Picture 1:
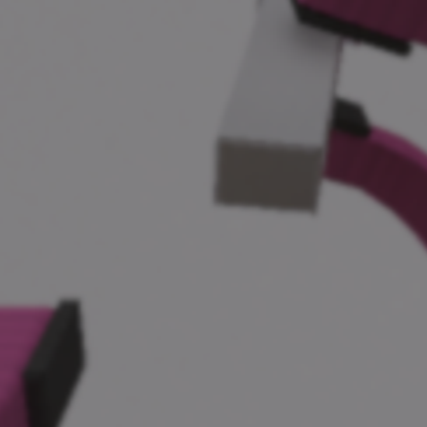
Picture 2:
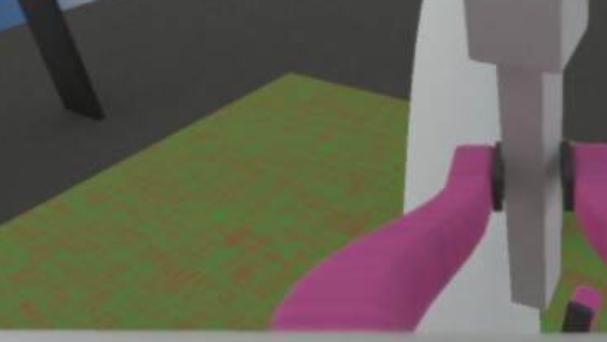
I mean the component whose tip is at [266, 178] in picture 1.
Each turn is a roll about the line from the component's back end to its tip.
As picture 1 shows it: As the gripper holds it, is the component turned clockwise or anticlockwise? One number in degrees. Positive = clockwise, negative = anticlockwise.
-19
